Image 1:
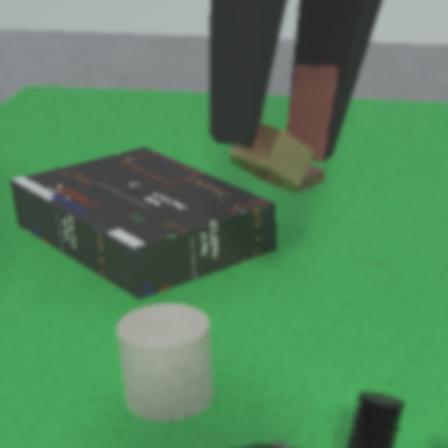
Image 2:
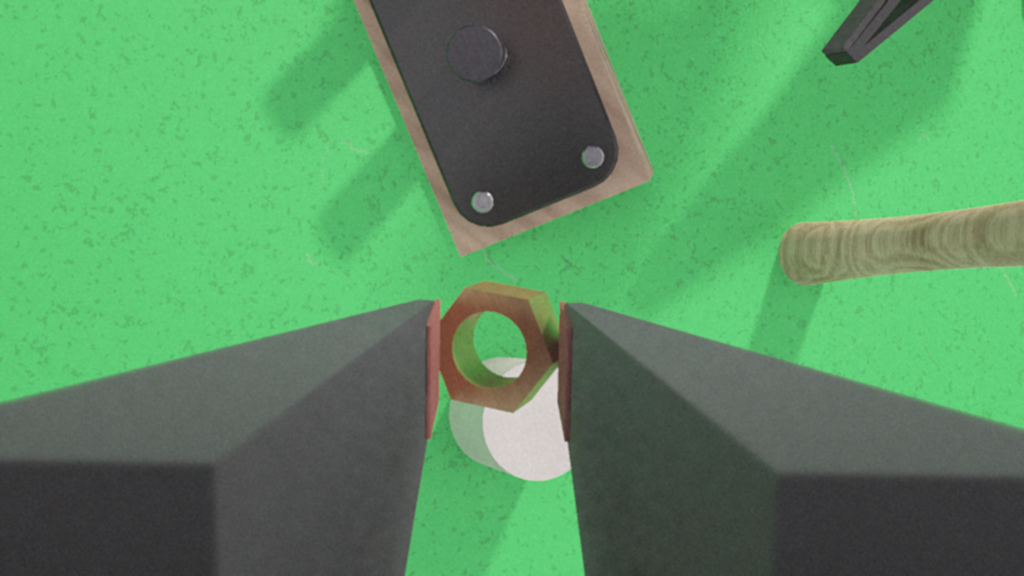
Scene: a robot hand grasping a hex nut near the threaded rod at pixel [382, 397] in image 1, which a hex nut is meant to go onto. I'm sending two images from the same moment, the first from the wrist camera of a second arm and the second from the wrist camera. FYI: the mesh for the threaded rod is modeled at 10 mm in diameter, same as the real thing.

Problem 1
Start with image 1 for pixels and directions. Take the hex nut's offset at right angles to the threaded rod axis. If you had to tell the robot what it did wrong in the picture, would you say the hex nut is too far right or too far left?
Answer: I'd say it's too far left.
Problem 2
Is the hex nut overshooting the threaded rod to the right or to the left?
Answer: left
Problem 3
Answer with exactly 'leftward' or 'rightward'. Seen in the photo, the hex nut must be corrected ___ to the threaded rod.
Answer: rightward
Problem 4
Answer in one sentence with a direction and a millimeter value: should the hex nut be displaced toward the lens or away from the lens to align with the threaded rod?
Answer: It should be displaced 27.0 mm toward the lens.
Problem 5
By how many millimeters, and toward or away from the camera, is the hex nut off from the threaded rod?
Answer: 27.0 mm away from the camera.
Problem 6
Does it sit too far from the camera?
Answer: Yes.
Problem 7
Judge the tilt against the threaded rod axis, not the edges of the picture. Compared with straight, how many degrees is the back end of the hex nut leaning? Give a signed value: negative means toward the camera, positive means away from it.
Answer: +10°
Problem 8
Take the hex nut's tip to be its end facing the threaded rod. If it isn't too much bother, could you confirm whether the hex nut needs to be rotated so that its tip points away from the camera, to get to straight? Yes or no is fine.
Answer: Yes
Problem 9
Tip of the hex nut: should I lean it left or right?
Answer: Right.
